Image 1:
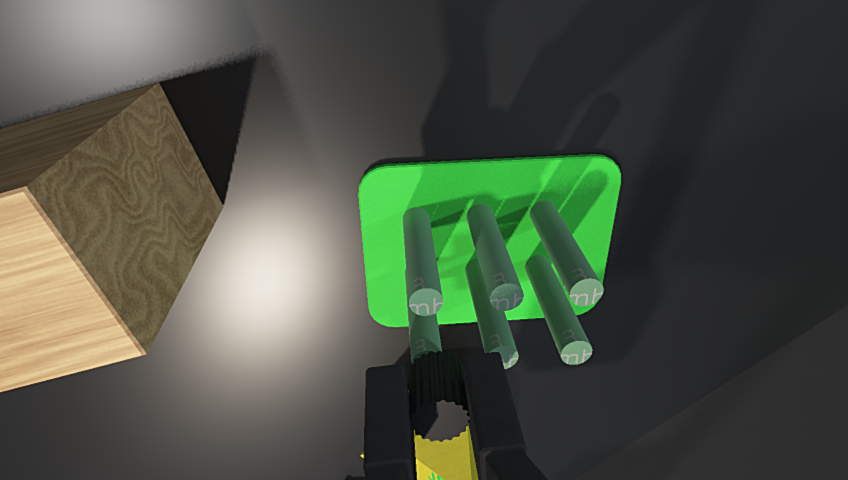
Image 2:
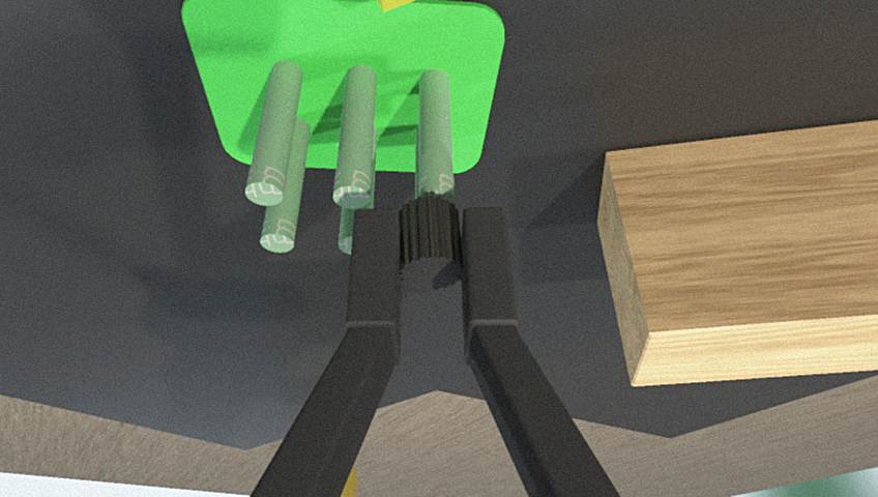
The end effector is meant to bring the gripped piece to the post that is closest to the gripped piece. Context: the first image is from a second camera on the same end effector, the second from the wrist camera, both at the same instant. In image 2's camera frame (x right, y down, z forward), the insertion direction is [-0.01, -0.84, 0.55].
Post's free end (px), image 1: (427, 362)
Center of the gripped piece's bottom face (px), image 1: (436, 371)
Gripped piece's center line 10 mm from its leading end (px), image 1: (438, 401)
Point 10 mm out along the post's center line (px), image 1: (430, 391)
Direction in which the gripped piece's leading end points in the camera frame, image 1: [-0.03, -0.52, 0.86]
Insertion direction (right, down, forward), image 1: [-0.07, -0.51, 0.86]
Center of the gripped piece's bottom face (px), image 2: (428, 214)
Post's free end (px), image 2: (436, 201)
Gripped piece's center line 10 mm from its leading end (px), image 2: (430, 250)
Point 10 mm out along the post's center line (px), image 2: (437, 235)
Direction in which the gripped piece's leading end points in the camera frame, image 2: [-0.06, -0.84, 0.55]
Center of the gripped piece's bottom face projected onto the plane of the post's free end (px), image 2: (428, 202)
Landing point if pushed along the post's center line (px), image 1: (435, 360)
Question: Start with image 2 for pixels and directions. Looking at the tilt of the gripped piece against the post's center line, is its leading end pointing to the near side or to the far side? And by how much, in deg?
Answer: 0°
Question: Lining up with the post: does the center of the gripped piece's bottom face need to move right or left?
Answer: Right
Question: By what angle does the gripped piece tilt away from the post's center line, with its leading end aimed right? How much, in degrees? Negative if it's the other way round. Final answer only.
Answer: -2
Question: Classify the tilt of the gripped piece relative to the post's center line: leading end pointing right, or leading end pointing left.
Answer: Left
